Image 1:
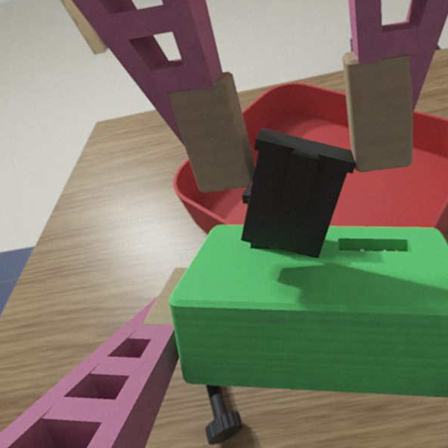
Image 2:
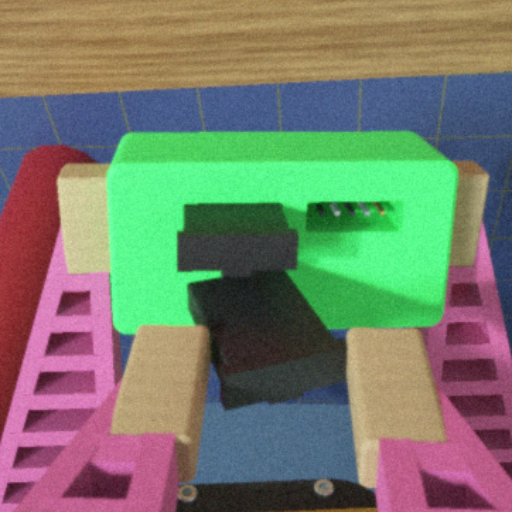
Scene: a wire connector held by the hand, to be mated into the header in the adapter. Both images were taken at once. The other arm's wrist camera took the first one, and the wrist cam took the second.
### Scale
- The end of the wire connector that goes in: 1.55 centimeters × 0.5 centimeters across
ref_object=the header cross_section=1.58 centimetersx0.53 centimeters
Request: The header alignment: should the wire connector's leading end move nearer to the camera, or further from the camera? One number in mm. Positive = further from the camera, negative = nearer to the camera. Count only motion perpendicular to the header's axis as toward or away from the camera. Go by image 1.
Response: 9.3

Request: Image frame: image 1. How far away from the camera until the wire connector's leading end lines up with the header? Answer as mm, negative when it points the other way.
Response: 9.3

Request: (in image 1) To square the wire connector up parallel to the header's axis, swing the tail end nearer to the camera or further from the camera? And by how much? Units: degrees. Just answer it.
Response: Further, 6°

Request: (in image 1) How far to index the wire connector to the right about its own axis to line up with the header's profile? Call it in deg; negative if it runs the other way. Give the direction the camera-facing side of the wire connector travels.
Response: -1

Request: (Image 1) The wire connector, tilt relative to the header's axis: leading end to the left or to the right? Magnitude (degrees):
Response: Left, 15°

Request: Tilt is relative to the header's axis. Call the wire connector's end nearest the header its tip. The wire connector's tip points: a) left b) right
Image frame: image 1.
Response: a

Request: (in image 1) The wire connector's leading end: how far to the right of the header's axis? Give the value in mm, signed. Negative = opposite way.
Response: -19.4

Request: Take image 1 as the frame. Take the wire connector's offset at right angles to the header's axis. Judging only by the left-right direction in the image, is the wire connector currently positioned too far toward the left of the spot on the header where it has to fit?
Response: Yes

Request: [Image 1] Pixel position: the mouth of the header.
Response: (373, 244)

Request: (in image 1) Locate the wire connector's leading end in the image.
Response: (280, 242)

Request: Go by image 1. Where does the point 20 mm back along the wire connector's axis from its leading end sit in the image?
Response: (305, 152)

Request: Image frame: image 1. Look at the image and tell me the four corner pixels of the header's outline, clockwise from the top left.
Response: (337, 238), (407, 239), (413, 251), (338, 250)

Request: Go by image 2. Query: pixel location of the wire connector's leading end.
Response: (235, 286)

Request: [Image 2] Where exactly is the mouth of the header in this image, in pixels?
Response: (354, 216)

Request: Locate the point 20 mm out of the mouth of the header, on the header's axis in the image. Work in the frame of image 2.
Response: (389, 273)

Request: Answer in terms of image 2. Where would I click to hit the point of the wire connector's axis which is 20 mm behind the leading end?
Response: (284, 371)

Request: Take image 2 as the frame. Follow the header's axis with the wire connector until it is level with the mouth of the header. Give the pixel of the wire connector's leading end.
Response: (233, 270)

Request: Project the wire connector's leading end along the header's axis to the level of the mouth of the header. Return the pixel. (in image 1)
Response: (282, 266)

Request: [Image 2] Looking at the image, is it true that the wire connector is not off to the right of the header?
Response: Yes

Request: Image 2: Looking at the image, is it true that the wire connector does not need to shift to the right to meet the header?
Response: No

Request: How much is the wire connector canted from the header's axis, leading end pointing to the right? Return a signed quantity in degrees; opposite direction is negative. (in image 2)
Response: -12

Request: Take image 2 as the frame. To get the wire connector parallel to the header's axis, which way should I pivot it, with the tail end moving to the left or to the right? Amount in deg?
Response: Left, 12°
